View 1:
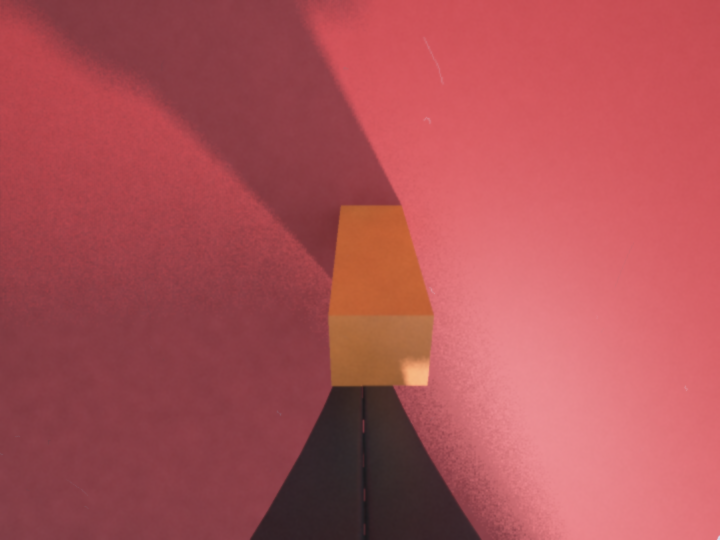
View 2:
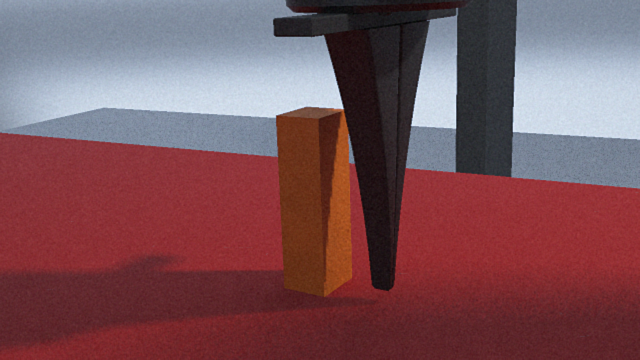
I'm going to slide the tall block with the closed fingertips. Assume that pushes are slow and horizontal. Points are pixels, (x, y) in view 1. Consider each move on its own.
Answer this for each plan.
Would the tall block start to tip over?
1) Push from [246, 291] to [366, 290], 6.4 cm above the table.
Yes
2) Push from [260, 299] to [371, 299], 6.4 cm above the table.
Yes
